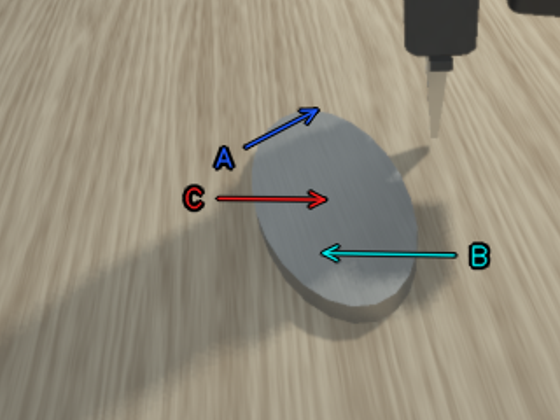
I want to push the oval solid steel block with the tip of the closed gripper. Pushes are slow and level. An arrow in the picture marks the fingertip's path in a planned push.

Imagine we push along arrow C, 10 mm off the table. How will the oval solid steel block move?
It slides along with almost no turn.
